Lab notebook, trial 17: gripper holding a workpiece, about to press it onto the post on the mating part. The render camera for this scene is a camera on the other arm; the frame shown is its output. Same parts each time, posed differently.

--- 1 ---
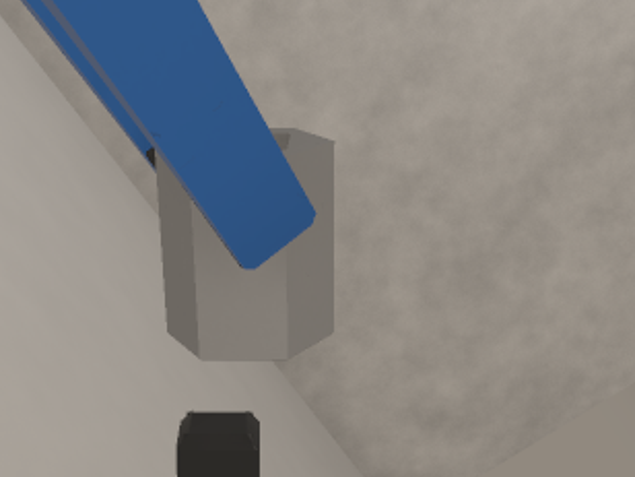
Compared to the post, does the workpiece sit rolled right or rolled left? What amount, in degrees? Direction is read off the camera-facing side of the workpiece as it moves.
Left, 4°
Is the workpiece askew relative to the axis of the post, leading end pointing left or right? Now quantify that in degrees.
Right, 2°

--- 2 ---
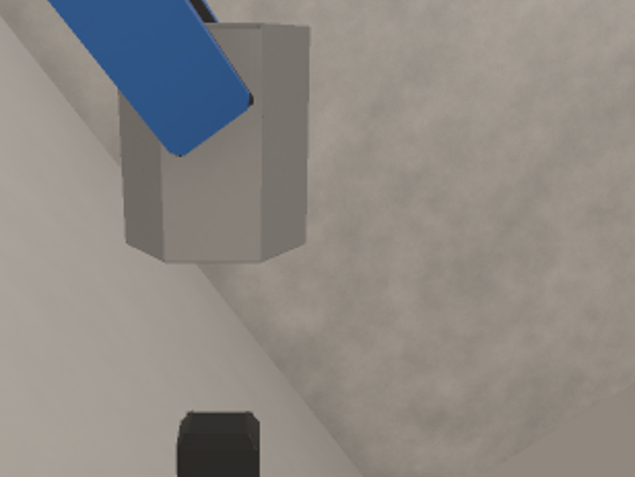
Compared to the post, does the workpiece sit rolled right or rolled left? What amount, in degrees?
0°
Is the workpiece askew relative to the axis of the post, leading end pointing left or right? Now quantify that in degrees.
0°

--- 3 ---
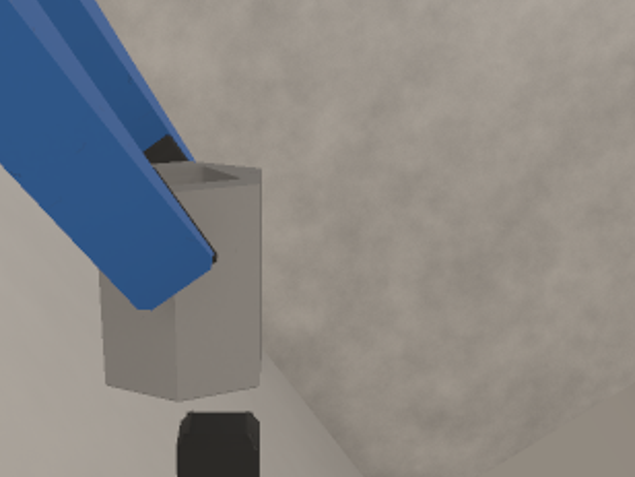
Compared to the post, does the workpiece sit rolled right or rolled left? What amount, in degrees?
Right, 28°
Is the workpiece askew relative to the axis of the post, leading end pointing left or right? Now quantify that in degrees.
0°

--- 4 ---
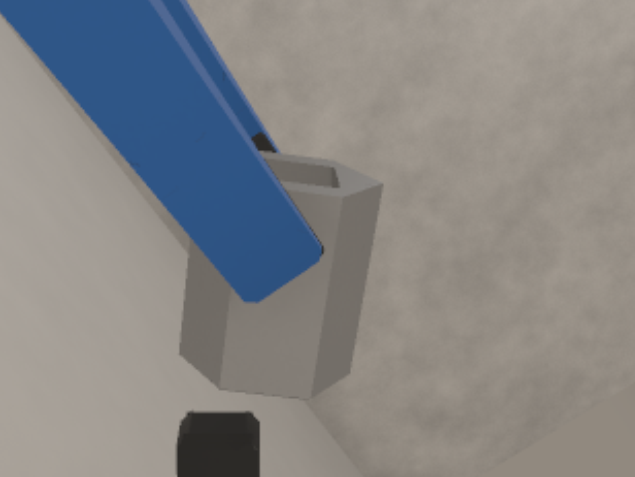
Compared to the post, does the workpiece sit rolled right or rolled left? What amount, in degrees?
0°
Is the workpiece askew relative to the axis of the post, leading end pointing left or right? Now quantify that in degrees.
Left, 7°
